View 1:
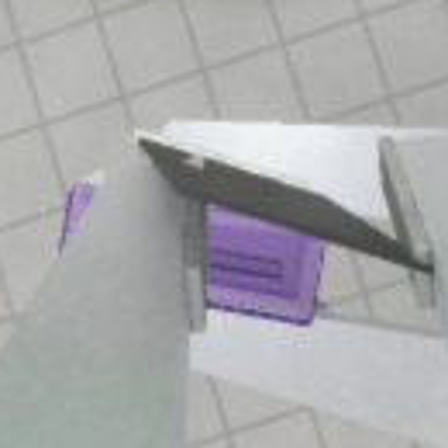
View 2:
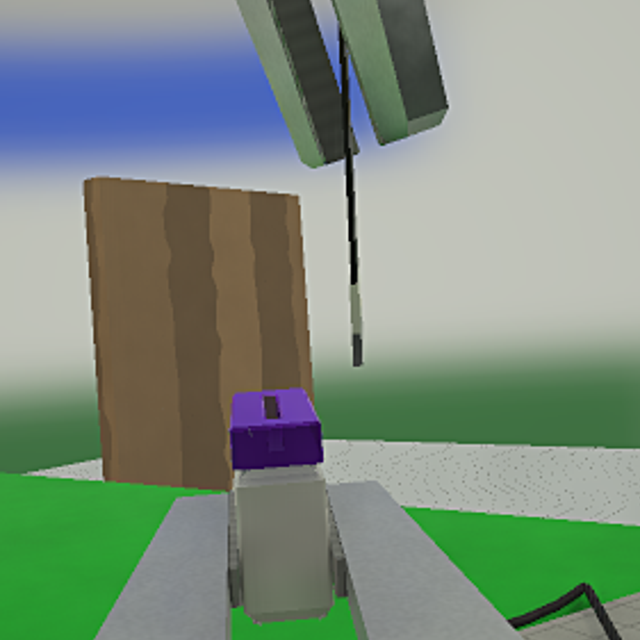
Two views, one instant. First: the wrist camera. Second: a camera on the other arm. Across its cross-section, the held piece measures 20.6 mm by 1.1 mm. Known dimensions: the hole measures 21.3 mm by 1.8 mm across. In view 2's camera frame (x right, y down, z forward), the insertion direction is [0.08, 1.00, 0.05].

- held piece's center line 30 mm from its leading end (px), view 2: x=346, y=111

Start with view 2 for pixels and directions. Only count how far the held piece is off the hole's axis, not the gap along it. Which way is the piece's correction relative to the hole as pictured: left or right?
Left

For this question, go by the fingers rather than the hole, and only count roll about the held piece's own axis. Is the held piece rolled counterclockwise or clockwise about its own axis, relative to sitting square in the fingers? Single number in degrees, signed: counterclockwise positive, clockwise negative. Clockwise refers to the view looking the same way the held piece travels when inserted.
-24.0
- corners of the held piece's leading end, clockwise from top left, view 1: x=133, y=125, x=308, y=182, x=305, y=192, x=129, y=135

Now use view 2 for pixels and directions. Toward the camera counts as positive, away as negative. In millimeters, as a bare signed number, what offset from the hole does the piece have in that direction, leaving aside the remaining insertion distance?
0.6
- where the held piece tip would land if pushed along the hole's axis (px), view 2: x=362, y=399
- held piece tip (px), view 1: x=219, y=159
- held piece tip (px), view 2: x=358, y=345

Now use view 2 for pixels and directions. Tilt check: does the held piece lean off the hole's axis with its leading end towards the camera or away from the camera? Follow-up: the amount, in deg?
away, 8.9°
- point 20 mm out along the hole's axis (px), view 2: x=259, y=254

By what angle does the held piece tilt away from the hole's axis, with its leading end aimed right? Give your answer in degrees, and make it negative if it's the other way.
-0.8
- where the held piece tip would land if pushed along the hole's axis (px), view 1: x=221, y=154
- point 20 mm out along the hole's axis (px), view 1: x=181, y=285

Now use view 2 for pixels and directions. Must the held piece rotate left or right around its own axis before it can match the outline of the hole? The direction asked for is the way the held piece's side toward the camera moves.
right

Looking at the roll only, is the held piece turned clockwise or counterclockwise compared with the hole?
clockwise
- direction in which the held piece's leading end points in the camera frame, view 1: [-0.15, 0.08, 0.99]
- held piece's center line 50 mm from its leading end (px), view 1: x=303, y=226
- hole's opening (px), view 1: x=190, y=256
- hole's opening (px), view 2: x=271, y=405

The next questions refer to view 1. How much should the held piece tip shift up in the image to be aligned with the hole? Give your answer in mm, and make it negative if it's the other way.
-11.5

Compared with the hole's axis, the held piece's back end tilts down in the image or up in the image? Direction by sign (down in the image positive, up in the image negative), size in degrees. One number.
1.4
